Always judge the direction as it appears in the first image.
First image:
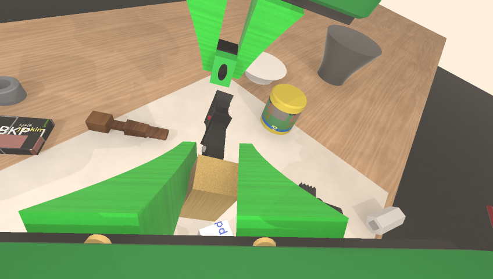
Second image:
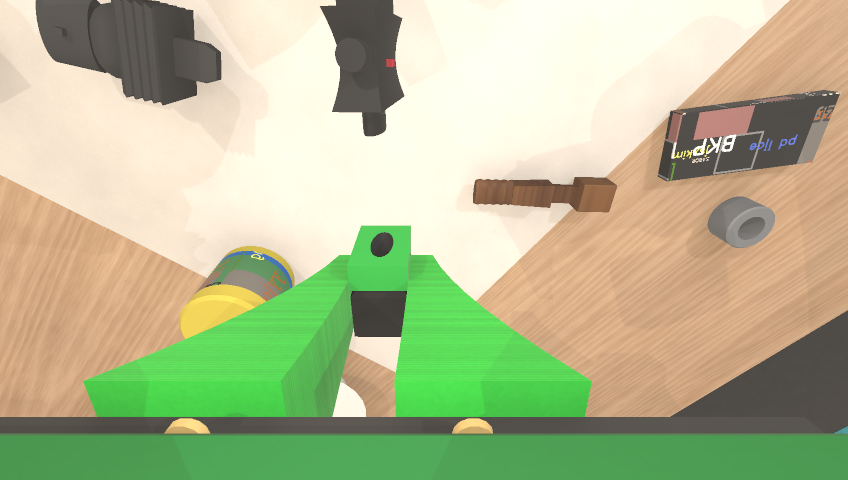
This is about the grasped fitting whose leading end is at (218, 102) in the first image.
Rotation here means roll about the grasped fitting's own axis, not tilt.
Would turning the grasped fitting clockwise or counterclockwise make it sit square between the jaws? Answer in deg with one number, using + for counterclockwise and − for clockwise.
21
